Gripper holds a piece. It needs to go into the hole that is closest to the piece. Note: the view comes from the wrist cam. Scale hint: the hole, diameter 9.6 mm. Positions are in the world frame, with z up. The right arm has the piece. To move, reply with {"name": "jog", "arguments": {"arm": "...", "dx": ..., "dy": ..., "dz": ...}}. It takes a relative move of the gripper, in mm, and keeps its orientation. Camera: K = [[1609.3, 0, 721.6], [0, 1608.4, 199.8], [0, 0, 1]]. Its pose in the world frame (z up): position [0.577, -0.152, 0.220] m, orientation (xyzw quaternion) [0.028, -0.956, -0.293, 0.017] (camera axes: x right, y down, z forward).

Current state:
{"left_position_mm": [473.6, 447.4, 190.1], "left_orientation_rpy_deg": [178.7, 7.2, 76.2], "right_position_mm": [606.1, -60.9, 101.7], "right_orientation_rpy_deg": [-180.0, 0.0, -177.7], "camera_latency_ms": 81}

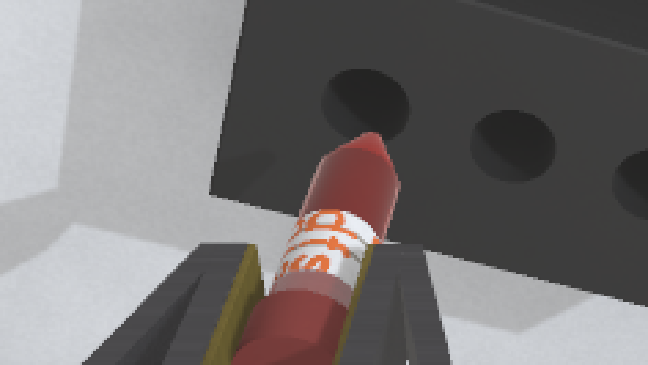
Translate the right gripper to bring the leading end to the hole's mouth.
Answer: {"name": "jog", "arguments": {"arm": "right", "dx": 2.3, "dy": 1.7, "dz": -9.5}}

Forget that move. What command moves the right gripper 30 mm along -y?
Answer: {"name": "jog", "arguments": {"arm": "right", "dx": 0.0, "dy": -30.0, "dz": 0.0}}
